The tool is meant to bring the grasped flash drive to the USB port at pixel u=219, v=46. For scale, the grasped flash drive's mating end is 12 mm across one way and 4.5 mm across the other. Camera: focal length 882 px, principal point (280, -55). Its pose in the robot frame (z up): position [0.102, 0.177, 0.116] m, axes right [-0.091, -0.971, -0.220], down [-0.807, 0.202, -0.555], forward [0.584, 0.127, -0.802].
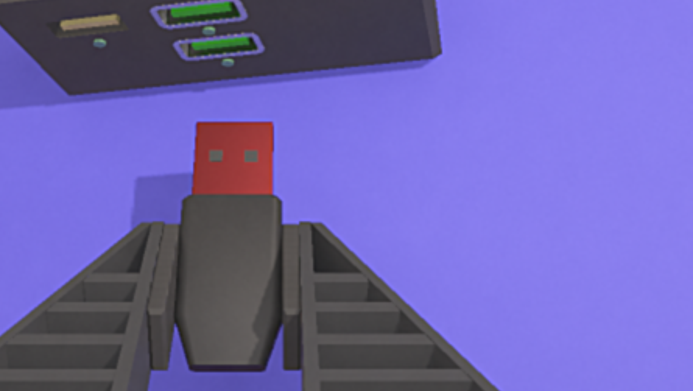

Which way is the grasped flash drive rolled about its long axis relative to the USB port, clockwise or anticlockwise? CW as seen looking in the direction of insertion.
Clockwise
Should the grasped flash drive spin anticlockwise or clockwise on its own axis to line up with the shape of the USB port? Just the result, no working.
Anticlockwise
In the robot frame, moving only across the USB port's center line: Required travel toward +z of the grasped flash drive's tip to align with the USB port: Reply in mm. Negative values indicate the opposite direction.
-2
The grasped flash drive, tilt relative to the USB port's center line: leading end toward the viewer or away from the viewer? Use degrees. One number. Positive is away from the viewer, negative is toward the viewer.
1
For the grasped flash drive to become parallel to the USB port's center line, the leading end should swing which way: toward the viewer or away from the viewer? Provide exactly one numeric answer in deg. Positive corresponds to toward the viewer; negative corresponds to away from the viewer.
1
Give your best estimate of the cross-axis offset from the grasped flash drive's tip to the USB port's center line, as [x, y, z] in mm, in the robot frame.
[0.3, 3.7, -1.5]
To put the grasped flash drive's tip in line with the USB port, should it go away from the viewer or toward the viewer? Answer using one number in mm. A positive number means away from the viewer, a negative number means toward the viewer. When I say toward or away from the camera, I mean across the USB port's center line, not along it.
2
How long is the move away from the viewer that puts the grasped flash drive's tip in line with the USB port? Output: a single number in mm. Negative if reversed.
2
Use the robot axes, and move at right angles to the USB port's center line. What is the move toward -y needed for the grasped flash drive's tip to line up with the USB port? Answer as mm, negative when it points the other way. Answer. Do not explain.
-4
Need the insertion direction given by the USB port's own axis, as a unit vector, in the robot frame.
[1.00, -0.09, 0.00]
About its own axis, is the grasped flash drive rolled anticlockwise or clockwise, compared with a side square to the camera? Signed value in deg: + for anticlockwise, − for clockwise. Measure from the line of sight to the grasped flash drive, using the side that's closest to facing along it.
3
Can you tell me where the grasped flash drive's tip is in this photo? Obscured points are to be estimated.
(235, 126)
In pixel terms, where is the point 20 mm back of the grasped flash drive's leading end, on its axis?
(230, 257)
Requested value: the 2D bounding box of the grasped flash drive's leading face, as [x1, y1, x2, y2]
[195, 120, 273, 132]
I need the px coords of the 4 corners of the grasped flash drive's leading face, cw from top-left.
(195, 120), (273, 120), (273, 132), (198, 132)
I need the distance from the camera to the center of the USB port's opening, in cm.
15.0 cm
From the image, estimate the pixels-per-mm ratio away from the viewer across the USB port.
2.8
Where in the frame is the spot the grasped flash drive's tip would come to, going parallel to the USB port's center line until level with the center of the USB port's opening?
(237, 40)
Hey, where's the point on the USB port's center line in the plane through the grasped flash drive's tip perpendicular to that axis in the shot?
(215, 132)
